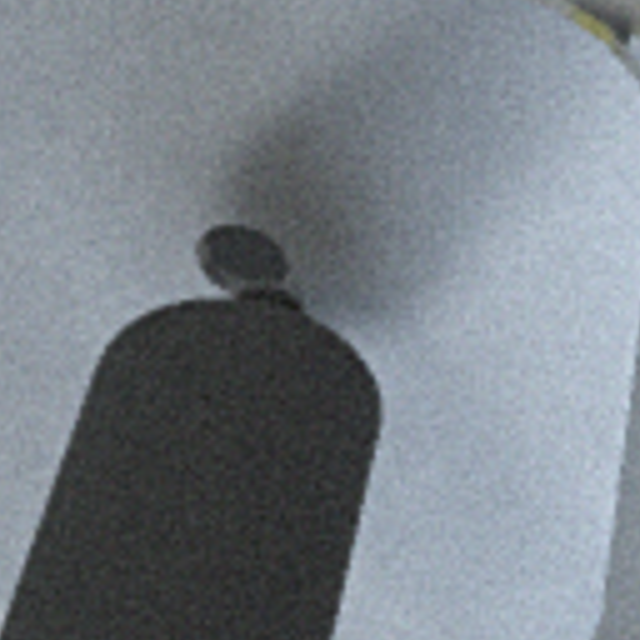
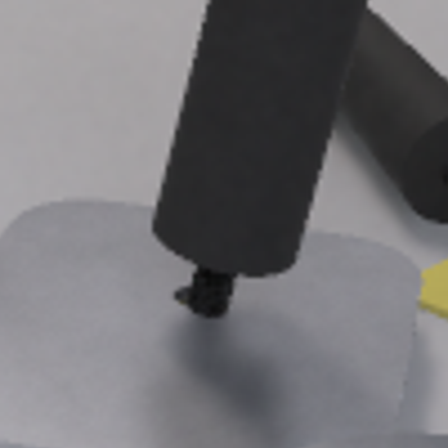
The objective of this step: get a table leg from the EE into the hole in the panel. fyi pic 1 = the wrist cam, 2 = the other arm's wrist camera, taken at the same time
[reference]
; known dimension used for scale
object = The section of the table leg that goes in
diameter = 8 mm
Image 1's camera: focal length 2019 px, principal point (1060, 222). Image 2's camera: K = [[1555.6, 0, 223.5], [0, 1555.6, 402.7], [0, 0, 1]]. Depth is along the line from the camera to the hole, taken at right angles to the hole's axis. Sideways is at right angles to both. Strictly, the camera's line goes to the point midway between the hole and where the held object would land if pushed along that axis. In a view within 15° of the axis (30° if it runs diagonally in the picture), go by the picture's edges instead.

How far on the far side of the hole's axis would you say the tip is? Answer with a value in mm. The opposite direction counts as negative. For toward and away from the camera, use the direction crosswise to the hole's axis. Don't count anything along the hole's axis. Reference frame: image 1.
4
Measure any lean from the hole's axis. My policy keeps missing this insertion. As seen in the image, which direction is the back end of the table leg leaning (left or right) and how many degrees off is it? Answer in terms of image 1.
Right, 8 degrees
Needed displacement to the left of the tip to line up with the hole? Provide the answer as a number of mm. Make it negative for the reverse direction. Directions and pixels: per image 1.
5
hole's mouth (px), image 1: (242, 262)
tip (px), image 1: (266, 313)
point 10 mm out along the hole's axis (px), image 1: (206, 322)
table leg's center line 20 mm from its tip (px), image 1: (228, 443)
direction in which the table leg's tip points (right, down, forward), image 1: [-0.13, -0.59, 0.80]
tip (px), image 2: (206, 308)
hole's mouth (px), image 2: (198, 297)
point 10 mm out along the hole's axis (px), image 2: (201, 248)
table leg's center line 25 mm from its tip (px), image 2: (238, 186)
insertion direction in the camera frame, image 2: [-0.07, 0.86, 0.51]
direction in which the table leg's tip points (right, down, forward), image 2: [-0.23, 0.83, 0.51]
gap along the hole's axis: 1 mm
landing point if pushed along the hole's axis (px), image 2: (206, 312)
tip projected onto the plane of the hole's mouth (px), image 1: (268, 308)
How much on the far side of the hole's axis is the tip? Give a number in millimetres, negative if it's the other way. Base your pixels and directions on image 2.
-6
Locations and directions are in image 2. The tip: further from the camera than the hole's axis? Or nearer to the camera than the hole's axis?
nearer
